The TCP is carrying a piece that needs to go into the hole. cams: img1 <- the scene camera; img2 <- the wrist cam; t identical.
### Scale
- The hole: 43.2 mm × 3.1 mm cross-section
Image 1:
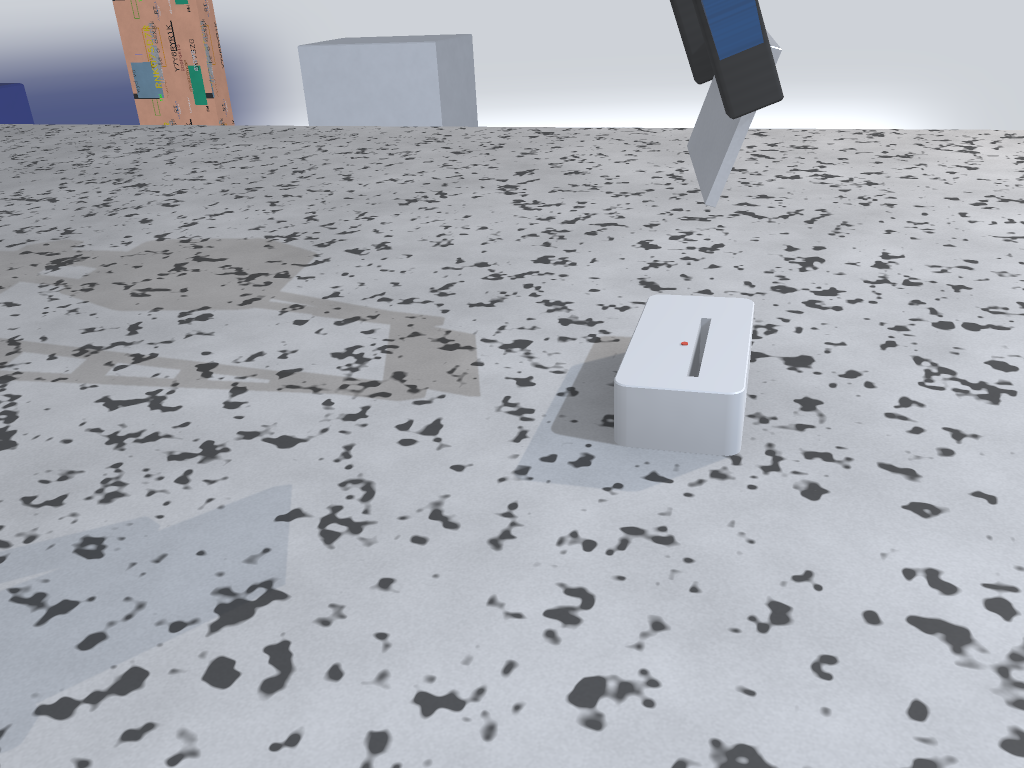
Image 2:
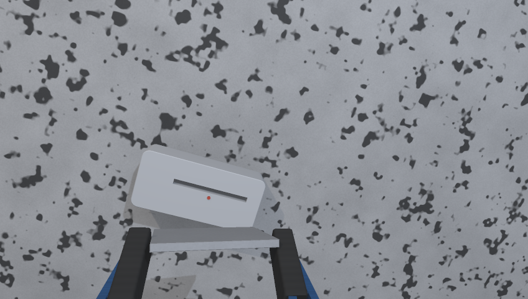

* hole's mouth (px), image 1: (699, 345)
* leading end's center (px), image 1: (699, 174)
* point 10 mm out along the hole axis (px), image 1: (701, 312)
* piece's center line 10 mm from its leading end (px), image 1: (714, 138)
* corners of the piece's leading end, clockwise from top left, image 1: (686, 146), (695, 149), (715, 208), (704, 205)
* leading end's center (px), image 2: (205, 230)
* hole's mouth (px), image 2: (210, 190)
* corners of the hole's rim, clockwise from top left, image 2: (174, 178), (247, 197), (245, 202), (172, 183)
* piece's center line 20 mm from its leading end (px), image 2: (211, 237)
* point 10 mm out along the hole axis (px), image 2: (210, 196)
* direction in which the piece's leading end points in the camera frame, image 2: [-0.27, 0.10, 0.96]
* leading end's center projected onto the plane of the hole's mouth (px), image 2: (209, 194)
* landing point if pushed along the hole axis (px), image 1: (692, 344)
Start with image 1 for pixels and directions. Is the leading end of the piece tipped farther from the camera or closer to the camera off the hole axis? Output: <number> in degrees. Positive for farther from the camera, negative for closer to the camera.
6
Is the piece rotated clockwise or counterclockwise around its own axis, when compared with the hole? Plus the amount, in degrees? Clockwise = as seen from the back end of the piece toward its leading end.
13 degrees counterclockwise
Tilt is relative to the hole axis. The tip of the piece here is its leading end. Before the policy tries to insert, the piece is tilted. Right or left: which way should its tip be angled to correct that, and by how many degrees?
Right, 19 degrees
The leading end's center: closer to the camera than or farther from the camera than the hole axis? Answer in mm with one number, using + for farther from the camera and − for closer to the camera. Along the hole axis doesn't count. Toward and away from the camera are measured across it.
0.1
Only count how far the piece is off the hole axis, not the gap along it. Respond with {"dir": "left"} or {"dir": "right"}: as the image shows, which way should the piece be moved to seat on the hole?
{"dir": "right"}
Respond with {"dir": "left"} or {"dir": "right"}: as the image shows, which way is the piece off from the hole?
{"dir": "left"}
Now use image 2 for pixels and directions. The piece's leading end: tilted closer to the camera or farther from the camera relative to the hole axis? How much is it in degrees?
19 degrees farther
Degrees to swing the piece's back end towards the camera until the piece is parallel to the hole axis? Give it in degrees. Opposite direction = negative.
-19
